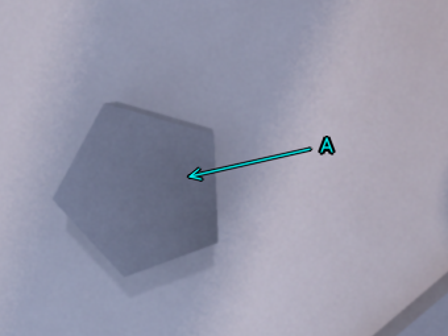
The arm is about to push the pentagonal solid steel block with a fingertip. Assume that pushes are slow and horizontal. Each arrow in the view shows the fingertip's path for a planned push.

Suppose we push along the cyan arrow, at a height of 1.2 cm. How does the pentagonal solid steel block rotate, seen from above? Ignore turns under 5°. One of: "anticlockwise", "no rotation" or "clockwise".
no rotation

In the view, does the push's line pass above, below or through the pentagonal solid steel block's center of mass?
Through it

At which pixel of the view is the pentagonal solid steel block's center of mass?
(146, 187)
